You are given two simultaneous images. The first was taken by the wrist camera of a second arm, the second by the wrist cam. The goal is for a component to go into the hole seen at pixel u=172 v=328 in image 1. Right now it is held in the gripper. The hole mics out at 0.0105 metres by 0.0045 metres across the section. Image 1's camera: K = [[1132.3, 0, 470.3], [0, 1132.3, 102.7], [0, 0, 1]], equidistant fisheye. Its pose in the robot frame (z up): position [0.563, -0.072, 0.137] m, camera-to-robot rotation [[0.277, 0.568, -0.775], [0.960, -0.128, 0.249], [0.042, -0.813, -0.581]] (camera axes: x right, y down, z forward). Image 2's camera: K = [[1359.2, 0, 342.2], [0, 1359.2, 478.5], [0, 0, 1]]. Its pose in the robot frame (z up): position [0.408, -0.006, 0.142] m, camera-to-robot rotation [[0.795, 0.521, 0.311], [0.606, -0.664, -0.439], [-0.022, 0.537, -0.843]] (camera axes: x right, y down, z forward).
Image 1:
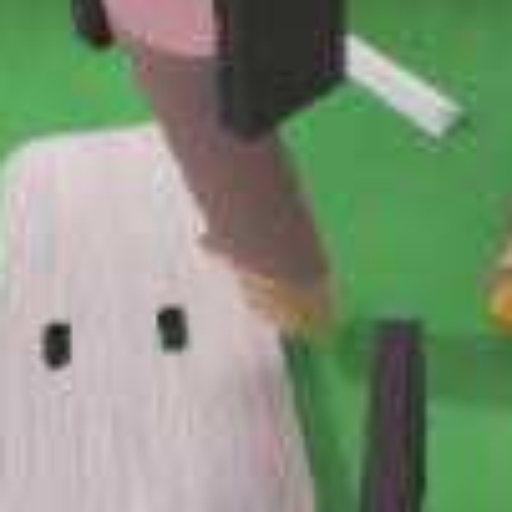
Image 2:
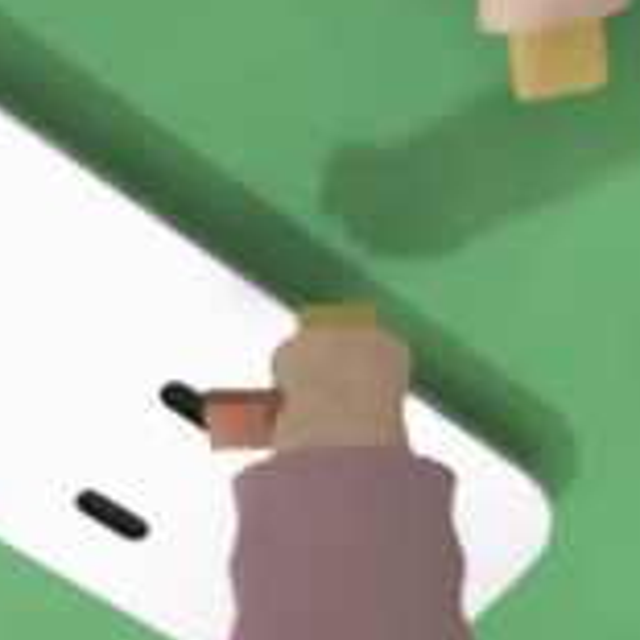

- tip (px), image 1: [302, 323]
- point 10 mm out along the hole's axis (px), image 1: [163, 283]
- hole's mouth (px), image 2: [198, 410]
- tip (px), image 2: [337, 315]
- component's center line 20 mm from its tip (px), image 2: [342, 454]
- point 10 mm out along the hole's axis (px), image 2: [188, 456]
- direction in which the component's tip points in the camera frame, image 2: [-0.03, -0.76, 0.65]
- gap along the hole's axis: 2 mm
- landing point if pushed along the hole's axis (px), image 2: [337, 307]
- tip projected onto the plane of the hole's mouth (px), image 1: [303, 331]

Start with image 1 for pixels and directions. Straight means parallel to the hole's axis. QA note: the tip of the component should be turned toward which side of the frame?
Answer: Left

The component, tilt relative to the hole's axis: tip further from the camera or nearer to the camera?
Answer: further

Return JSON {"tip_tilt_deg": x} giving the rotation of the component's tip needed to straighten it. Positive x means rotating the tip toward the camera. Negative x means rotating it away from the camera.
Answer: {"tip_tilt_deg": 12.8}

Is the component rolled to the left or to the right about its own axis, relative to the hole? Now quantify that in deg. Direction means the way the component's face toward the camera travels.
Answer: 37.6° right

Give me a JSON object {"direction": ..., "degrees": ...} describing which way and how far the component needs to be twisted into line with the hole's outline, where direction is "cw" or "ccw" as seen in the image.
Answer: {"direction": "cw", "degrees": 37.6}

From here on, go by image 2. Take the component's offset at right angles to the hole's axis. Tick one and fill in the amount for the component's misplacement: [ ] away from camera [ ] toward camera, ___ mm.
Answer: Toward camera, 15 mm

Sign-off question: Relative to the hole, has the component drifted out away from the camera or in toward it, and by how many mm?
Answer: In toward the camera, 15 mm
